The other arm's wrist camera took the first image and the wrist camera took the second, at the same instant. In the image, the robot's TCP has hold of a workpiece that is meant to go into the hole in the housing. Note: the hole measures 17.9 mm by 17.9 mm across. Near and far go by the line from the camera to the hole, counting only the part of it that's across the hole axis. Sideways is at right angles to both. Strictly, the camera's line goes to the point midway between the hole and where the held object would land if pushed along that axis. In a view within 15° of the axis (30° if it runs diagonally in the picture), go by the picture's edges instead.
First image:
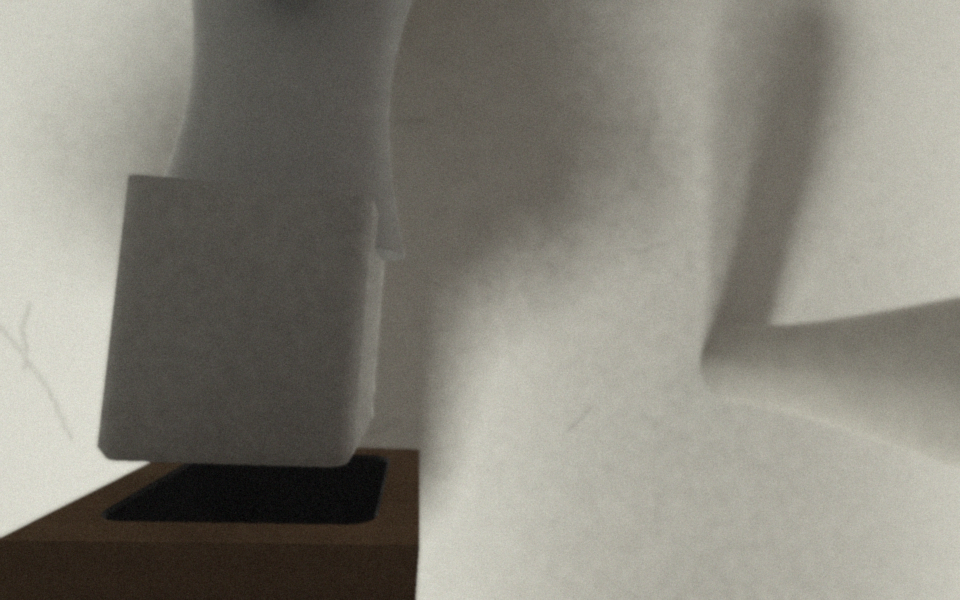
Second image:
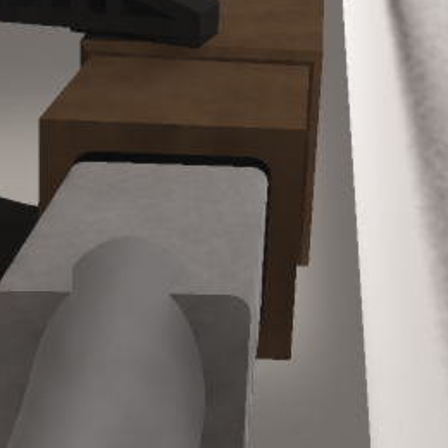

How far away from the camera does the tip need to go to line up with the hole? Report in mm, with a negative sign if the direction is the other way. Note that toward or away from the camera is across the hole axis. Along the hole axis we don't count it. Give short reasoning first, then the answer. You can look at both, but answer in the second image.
The second image: tip at x=168, y=248, hole at x=169, y=244
The first image: tip at x=262, y=438, hole at x=276, y=480
Let g be the gap along the axis, d the offset away from the second image's camera, and s the offset to the right in the second image
s ≈ 0.0 mm
In the second image it looks 0.4 mm out along the axis: 0.53 g + 0.85 d = 0.4
In the first image it looks 3.5 mm out along the axis: 0.96 g - 0.14 d + 0.25 s = 3.5
Solving: g = 3.4 mm, d = -1.7 mm
So: 1.7
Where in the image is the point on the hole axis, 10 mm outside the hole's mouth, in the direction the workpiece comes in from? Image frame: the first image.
x=286, y=363
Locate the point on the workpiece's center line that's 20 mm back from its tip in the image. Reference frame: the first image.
x=282, y=211
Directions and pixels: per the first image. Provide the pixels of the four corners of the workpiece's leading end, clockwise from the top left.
x=96, y=460, x=203, y=417, x=368, y=423, x=345, y=467
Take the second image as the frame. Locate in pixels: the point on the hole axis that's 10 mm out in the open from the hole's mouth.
x=148, y=308
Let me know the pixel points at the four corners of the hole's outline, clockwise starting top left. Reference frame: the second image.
x=75, y=153, x=268, y=160, x=259, y=329, x=72, y=326
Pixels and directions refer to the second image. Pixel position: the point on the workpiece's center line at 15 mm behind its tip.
x=132, y=360
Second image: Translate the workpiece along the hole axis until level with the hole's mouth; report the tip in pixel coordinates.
x=174, y=229
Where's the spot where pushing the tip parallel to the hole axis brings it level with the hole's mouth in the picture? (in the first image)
x=258, y=478
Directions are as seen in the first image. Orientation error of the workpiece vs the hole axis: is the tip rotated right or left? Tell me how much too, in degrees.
0°
